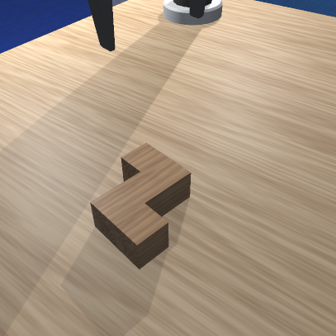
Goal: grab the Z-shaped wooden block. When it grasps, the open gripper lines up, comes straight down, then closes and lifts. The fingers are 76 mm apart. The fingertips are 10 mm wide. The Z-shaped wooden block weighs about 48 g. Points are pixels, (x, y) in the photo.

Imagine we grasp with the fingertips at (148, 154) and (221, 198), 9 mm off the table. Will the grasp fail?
Yes
